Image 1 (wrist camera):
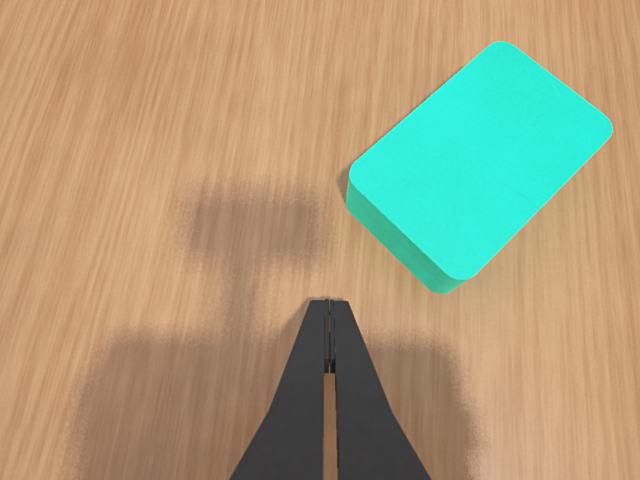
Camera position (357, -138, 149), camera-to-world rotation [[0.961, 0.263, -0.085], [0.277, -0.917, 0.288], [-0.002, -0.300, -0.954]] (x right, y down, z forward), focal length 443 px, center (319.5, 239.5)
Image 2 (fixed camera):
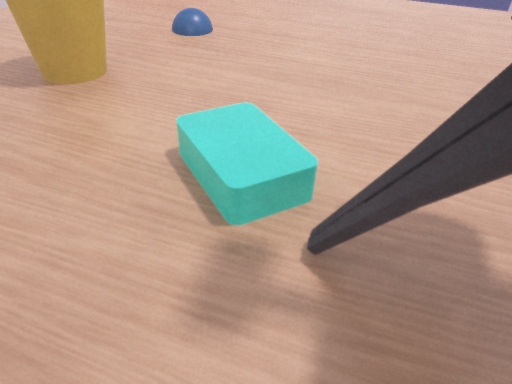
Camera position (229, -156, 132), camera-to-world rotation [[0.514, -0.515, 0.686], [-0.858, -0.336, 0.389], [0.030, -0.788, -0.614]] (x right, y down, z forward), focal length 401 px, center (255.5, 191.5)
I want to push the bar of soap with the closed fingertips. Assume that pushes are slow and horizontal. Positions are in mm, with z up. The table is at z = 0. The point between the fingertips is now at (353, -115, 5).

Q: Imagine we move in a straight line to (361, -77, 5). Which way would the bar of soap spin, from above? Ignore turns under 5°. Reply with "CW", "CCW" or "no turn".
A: CW

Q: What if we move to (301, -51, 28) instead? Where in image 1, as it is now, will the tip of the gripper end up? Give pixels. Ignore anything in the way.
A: (231, 62)

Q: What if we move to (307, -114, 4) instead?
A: (197, 263)
